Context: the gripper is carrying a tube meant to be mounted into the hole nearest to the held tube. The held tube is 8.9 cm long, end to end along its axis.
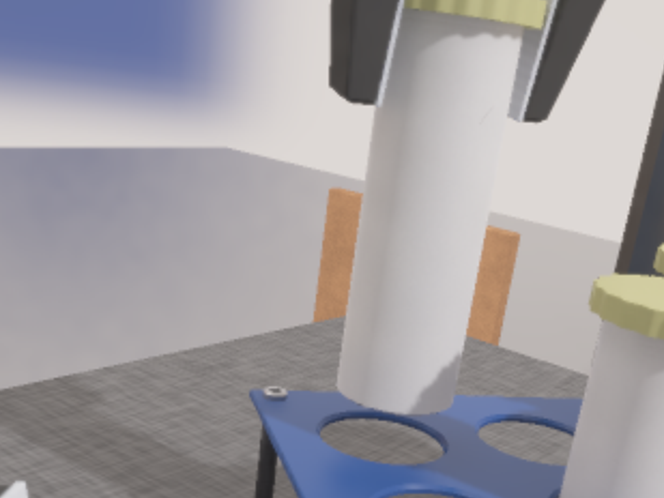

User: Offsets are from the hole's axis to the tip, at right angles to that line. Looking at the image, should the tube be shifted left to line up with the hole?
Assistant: Yes
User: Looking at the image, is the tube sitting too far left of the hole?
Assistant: No
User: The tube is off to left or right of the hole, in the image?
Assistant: Right
